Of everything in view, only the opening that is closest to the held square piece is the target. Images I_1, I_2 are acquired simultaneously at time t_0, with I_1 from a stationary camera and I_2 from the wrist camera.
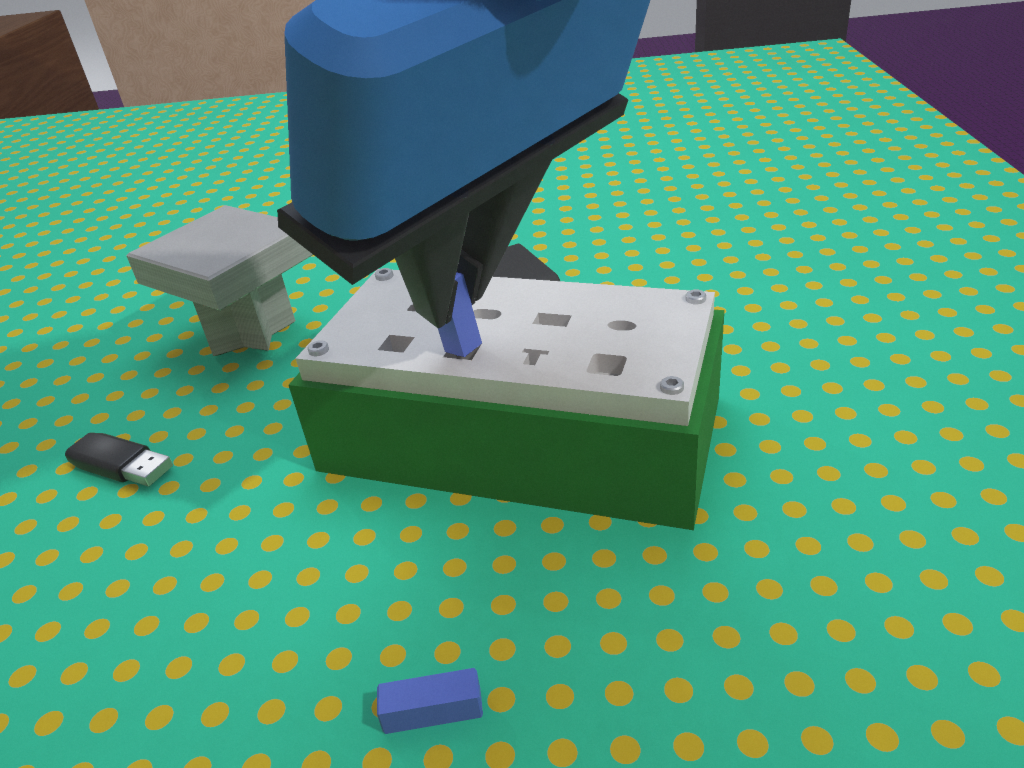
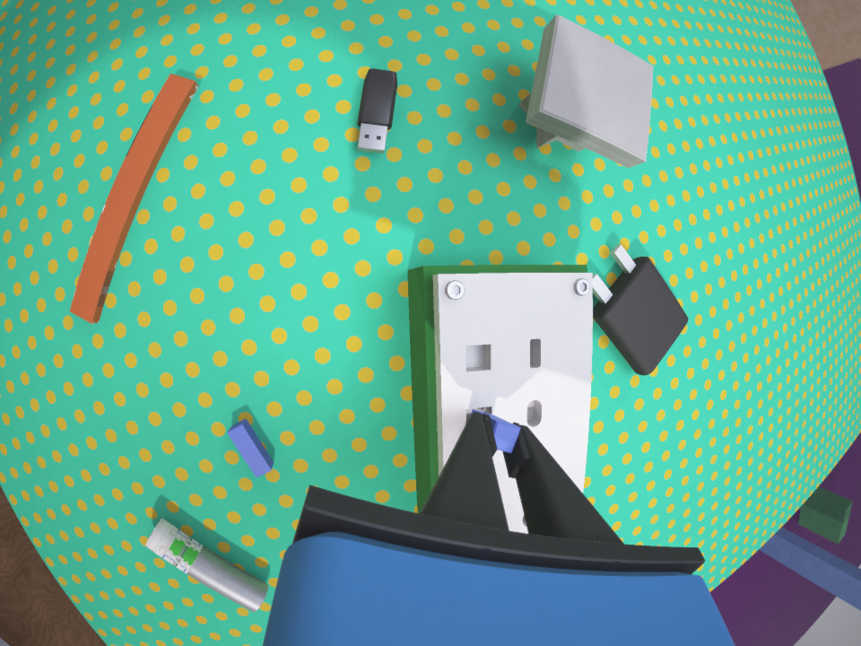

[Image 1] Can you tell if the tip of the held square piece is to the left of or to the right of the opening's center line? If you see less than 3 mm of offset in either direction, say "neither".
neither
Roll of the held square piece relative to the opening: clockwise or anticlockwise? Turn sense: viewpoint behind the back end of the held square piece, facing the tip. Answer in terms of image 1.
Clockwise
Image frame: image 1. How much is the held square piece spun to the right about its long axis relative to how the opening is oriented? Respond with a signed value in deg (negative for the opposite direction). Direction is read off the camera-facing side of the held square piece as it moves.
-21
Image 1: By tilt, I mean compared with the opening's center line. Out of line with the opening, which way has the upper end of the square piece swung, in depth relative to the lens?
Away from the lens
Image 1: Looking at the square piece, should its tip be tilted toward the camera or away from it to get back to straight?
away
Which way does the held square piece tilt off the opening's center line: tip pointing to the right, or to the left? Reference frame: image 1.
Right
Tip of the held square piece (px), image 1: (463, 348)
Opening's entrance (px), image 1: (462, 350)
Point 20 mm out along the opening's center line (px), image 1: (453, 294)
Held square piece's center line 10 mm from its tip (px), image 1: (455, 321)
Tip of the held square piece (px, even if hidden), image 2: (479, 422)
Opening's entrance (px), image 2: (479, 420)
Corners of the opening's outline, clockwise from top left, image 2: (466, 409), (491, 406), (491, 431), (466, 434)
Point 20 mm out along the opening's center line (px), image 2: (498, 439)
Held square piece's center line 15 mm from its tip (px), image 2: (493, 431)
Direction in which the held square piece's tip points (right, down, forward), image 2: [-0.20, 0.04, 0.98]
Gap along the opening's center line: 0.8 mm
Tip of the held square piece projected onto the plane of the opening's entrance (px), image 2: (478, 422)
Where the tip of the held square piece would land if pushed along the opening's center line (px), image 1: (464, 350)
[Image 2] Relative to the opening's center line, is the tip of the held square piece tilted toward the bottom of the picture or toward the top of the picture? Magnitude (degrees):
7° down
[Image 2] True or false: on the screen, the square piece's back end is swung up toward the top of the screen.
True
